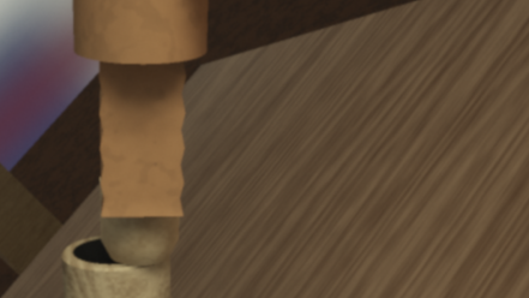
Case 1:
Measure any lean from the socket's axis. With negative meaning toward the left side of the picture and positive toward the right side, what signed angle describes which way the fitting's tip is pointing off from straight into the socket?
-2°

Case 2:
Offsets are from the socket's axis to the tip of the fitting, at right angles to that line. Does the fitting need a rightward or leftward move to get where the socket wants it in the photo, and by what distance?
Leftward, 3.5 mm

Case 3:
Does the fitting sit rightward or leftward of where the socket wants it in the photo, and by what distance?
Rightward, 3.5 mm

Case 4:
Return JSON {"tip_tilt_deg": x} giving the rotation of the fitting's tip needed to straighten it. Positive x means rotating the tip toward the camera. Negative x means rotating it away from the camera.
{"tip_tilt_deg": 2}

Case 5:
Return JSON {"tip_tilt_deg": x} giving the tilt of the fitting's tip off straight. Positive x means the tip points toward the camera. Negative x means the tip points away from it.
{"tip_tilt_deg": -2}

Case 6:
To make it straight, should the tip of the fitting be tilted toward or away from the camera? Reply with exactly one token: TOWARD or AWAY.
TOWARD

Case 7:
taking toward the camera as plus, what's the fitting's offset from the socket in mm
+3.5 mm

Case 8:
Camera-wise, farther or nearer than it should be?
Nearer
